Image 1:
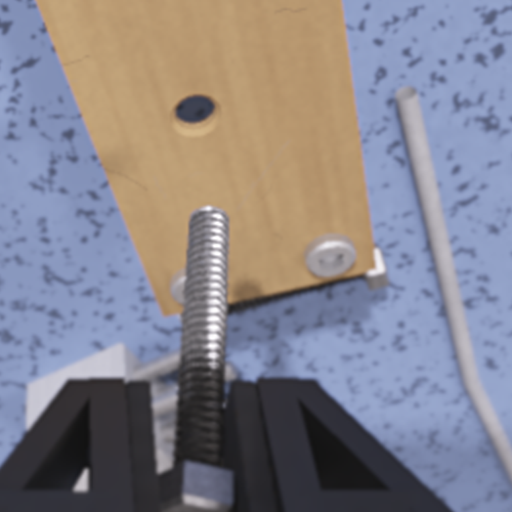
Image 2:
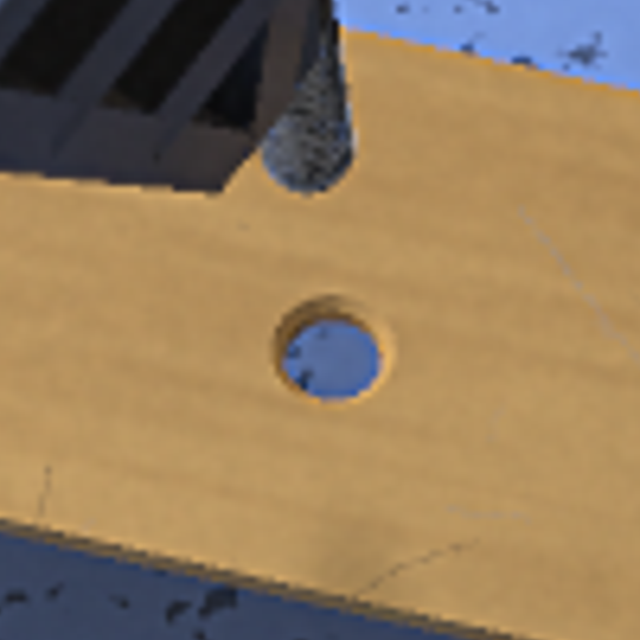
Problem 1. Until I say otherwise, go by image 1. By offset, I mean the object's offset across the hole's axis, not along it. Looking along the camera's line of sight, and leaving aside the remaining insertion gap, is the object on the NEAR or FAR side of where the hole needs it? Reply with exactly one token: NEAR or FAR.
NEAR
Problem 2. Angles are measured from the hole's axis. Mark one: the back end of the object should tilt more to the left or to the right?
right
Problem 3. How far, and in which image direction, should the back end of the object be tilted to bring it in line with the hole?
8° to the right
